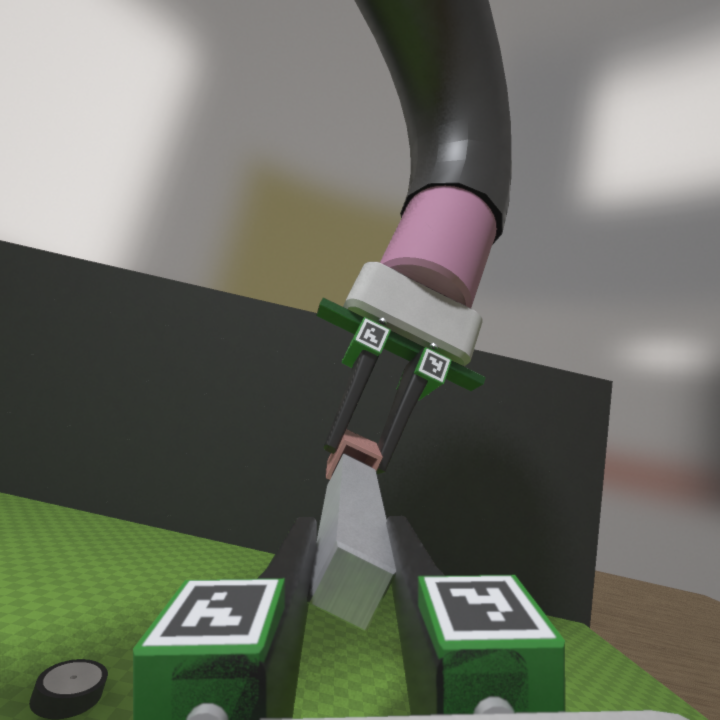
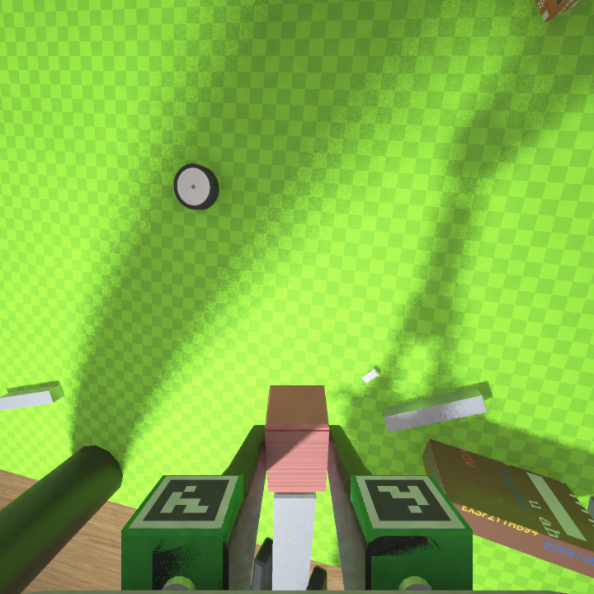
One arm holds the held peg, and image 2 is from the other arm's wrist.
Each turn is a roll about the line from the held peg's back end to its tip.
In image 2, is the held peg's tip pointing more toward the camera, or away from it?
Toward
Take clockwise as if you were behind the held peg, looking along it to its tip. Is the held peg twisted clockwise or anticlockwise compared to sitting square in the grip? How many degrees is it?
27° clockwise
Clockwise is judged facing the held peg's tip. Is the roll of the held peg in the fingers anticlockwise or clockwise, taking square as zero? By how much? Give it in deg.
27° anticlockwise
